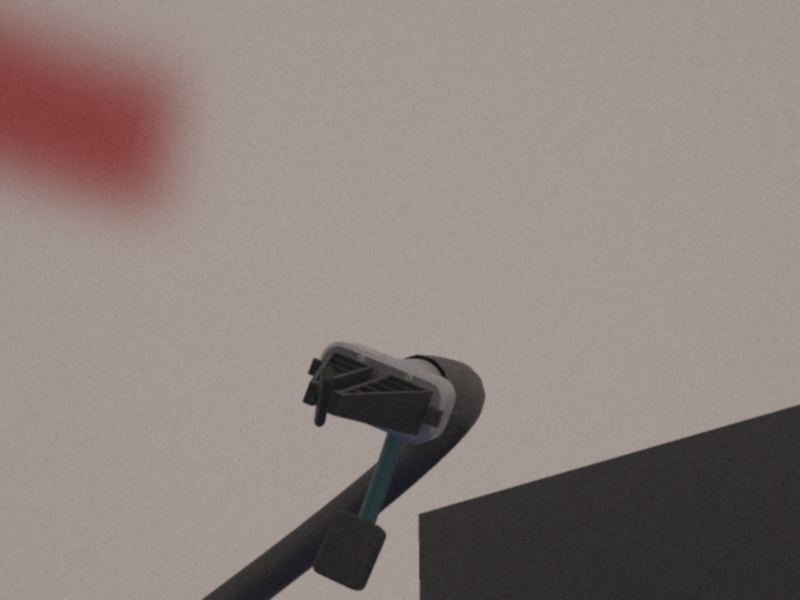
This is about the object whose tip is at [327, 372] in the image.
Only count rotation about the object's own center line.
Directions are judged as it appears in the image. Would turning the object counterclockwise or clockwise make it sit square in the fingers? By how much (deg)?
21 degrees clockwise
